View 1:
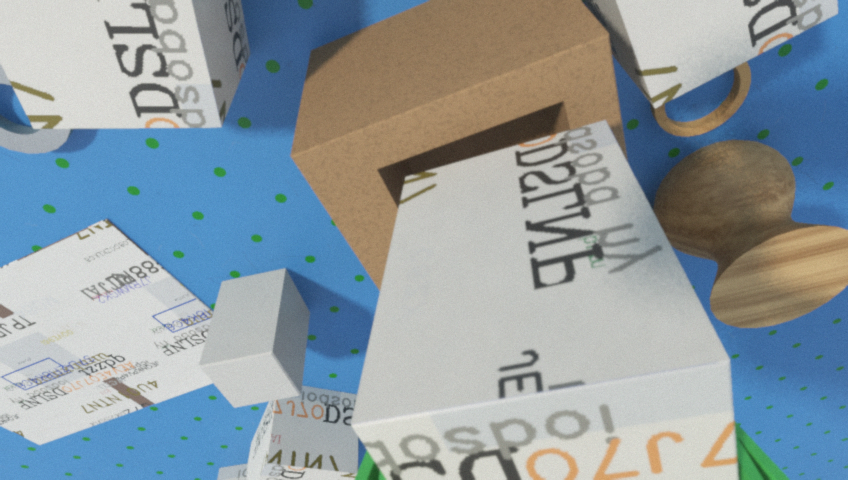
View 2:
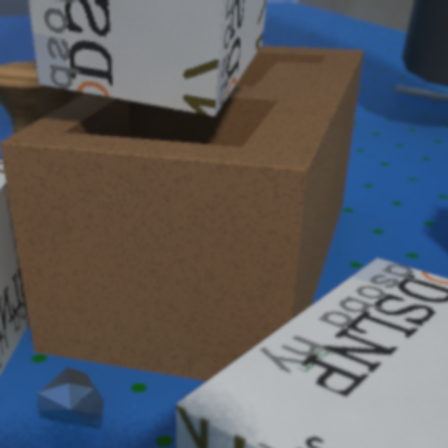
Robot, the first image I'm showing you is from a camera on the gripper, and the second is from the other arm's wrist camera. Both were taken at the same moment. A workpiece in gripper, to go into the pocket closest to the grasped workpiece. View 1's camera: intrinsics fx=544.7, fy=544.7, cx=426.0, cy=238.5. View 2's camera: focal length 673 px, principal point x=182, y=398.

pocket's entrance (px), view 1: x=494, y=206
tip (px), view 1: x=525, y=230
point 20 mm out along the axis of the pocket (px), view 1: x=509, y=261
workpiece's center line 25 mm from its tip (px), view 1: x=535, y=300
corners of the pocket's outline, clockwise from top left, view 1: x=376, y=169, x=563, y=100, x=595, y=239, x=440, y=288
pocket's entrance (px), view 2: x=178, y=115
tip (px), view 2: x=156, y=64
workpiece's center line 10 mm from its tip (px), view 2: x=156, y=22
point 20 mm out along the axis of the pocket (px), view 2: x=177, y=30
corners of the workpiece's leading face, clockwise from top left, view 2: x=39, y=84, x=109, y=22, x=261, y=46, x=214, y=117
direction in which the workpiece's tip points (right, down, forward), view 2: [-0.03, 0.67, 0.74]
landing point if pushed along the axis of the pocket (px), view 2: x=158, y=114
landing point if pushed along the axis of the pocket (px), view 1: x=515, y=199

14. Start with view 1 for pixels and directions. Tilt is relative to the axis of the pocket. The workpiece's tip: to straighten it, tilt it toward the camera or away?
Toward, by 10°.

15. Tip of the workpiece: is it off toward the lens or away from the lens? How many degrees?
Away from the lens, 10°

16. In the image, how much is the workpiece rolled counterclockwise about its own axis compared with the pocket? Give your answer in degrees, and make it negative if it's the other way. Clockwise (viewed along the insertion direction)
-1

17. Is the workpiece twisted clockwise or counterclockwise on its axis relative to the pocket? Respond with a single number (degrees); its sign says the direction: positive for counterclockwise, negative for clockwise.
-1

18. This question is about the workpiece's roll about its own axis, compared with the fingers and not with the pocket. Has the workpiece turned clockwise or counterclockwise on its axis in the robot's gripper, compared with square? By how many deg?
17° counterclockwise

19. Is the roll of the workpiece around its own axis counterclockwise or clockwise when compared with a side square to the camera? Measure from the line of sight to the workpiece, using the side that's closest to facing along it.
counterclockwise

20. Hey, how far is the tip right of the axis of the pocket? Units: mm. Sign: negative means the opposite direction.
5.6

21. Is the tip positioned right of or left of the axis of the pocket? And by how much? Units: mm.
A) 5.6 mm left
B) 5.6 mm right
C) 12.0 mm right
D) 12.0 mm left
B

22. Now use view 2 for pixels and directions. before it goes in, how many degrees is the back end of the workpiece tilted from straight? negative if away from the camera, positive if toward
+11°

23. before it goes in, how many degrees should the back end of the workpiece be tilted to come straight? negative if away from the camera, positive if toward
-11°

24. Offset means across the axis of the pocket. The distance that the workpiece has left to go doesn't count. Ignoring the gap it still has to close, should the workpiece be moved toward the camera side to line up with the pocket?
Yes

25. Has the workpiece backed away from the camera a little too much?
Yes
